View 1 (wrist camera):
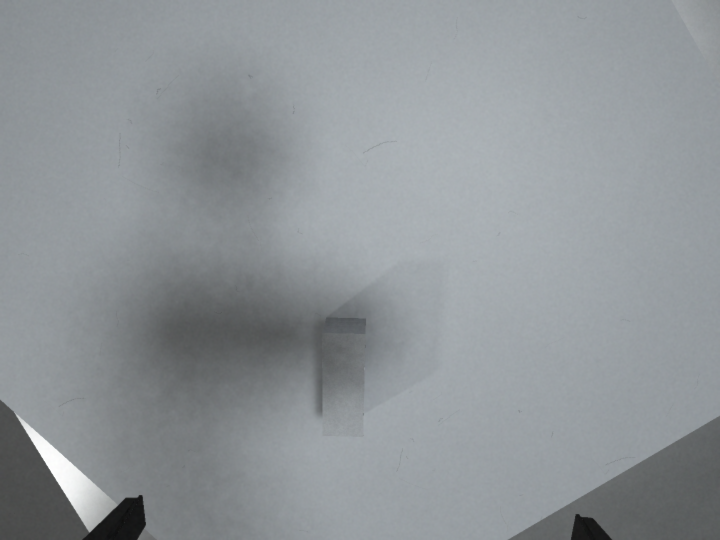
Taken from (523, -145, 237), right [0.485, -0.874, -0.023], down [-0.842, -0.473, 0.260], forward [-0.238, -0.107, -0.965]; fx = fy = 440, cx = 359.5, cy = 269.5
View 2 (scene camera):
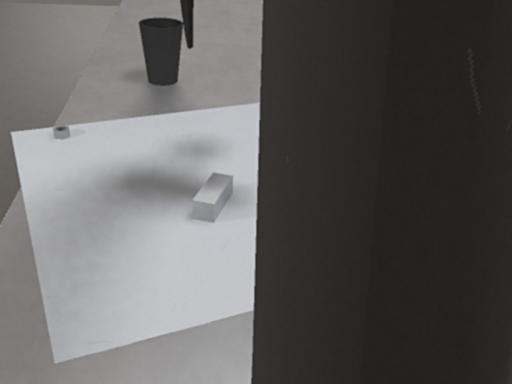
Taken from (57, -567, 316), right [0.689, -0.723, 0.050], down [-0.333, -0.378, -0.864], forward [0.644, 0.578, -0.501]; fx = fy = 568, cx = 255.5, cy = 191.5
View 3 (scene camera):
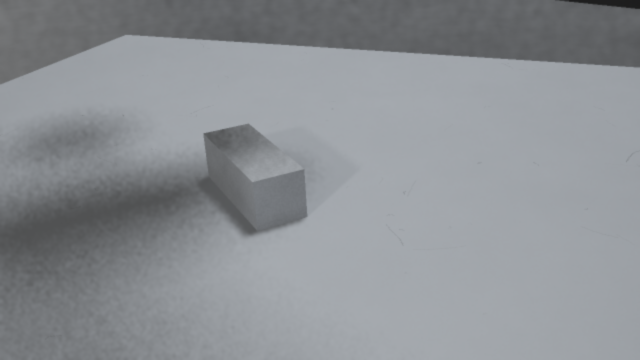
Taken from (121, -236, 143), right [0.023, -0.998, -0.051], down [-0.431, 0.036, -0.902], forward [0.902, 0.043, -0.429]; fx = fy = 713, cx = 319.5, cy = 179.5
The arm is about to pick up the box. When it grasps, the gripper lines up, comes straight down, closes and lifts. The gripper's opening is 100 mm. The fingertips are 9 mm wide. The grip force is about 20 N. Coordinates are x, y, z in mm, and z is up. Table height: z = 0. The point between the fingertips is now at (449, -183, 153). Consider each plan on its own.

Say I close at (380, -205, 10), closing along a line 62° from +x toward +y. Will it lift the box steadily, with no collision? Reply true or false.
false

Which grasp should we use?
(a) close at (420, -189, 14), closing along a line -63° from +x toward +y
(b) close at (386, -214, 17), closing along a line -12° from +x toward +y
(a)

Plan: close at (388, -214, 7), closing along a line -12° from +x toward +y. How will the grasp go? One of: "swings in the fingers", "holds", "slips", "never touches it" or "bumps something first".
slips
